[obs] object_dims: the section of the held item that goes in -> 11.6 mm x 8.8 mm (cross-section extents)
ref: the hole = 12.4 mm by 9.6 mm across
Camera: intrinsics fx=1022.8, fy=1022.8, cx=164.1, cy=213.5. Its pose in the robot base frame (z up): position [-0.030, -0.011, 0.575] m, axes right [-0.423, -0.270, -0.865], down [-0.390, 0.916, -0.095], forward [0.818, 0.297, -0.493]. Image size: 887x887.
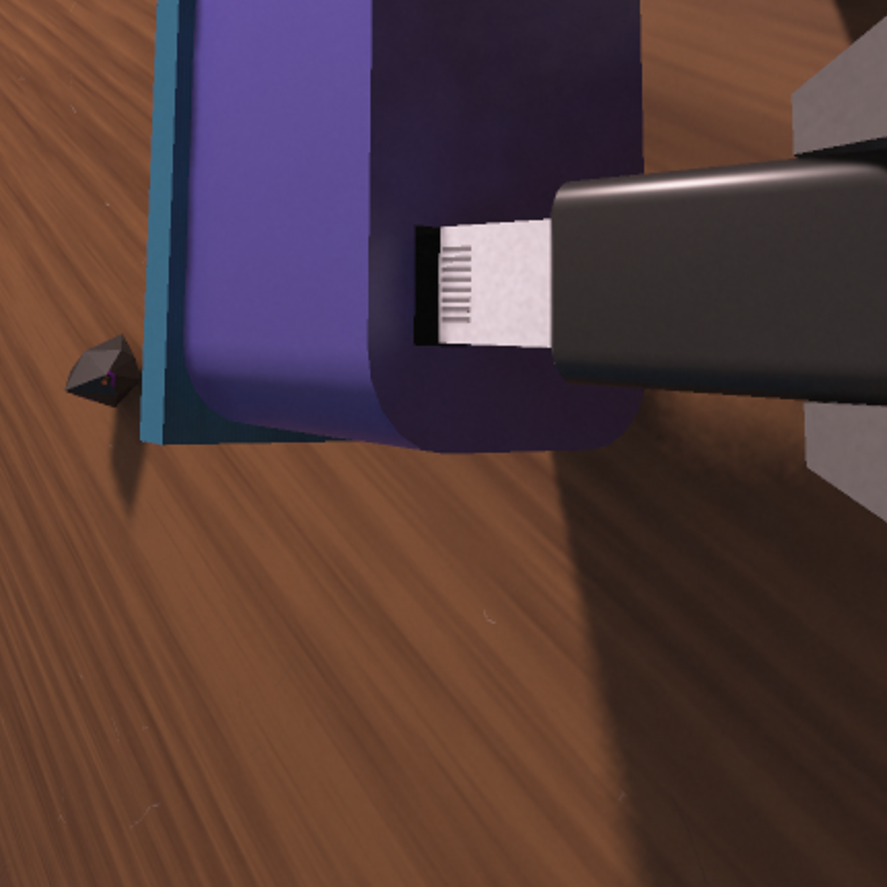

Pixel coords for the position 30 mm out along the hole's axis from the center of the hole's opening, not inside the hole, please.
(717, 275)
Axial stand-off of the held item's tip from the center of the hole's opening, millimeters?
2.6 mm
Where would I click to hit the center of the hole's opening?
(440, 286)
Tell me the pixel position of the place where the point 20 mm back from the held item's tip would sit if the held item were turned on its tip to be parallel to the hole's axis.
(634, 280)
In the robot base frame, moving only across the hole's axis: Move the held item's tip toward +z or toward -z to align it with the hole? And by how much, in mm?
0.1 mm -z
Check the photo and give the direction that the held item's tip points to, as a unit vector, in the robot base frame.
[0.88, 0.46, 0.10]
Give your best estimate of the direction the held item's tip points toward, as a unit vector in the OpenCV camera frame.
[-0.59, 0.07, 0.81]
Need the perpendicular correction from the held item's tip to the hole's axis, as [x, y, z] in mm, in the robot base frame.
[0.0, -0.1, -0.1]
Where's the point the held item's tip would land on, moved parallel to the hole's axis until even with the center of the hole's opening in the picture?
(440, 287)
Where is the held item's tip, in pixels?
(458, 286)
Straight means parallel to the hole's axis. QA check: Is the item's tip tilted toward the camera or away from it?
The tip is tilted 6° toward the camera.
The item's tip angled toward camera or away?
toward
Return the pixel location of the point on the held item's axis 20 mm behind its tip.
(648, 284)
